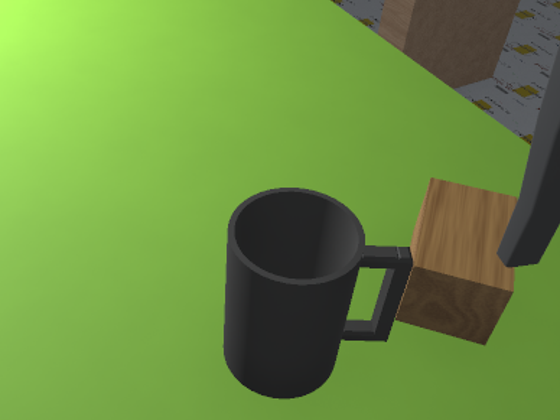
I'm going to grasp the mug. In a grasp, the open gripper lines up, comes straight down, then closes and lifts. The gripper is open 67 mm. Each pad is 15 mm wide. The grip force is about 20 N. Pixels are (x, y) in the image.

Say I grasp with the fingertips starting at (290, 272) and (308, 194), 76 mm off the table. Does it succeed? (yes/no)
yes
